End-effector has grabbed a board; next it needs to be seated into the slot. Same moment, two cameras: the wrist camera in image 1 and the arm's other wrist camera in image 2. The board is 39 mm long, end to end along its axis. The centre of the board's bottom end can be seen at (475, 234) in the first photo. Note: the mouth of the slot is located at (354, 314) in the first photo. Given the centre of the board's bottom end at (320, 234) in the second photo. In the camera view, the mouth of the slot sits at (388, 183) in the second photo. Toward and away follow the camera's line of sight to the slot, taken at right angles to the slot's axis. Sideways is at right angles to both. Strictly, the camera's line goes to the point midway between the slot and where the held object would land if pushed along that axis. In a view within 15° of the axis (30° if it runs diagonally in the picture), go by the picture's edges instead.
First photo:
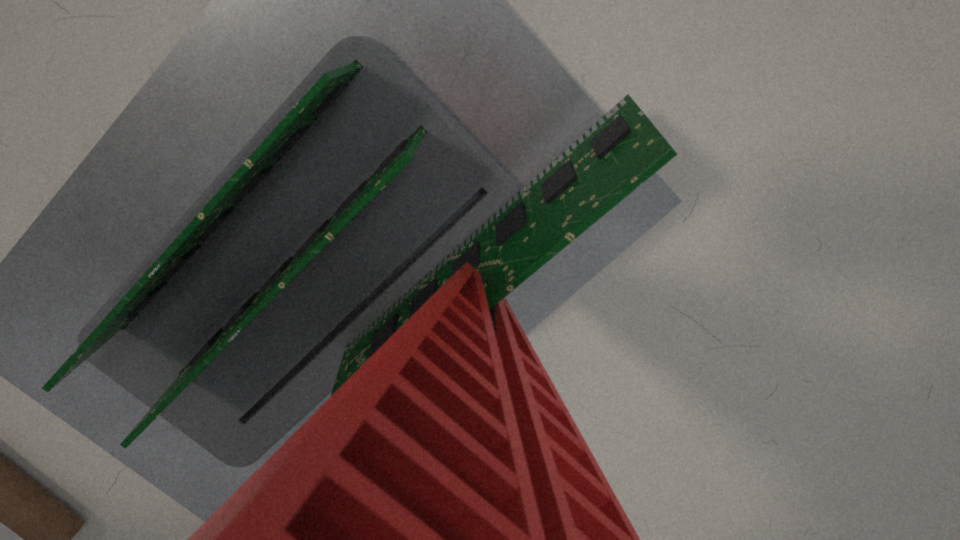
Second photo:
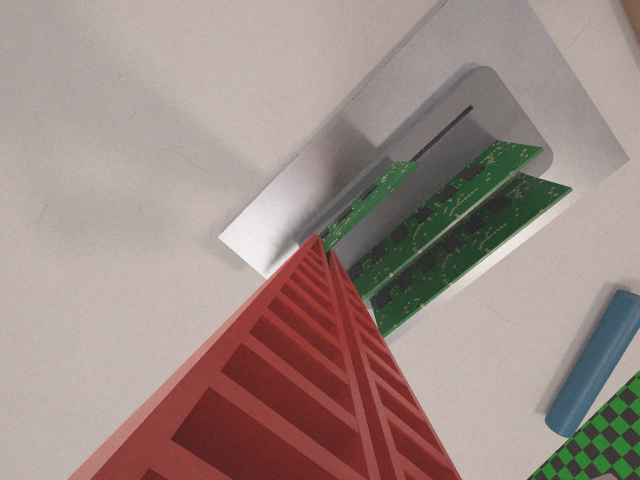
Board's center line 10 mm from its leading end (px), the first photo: (475, 252)
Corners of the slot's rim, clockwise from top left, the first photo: (242, 416), (476, 193), (481, 198), (248, 420)
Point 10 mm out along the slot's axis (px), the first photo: (347, 331)
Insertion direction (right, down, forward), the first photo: [0.01, -0.36, 0.93]
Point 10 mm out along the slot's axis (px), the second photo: (393, 187)
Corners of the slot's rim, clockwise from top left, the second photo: (317, 245), (466, 108), (469, 111), (320, 248)
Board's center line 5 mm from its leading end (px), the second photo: (320, 236)
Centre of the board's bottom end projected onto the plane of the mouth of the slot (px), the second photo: (320, 231)
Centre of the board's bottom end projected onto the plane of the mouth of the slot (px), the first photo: (475, 229)

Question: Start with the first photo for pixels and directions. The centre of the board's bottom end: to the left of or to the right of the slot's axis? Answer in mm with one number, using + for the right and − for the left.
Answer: 24.3

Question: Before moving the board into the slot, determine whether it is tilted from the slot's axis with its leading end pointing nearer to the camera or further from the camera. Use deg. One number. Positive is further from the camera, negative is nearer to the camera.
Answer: -7

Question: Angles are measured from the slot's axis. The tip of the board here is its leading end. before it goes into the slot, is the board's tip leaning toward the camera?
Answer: yes

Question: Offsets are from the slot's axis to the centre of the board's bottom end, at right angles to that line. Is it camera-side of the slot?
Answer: Yes.

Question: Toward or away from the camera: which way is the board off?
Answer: Toward the camera

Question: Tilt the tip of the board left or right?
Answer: Right
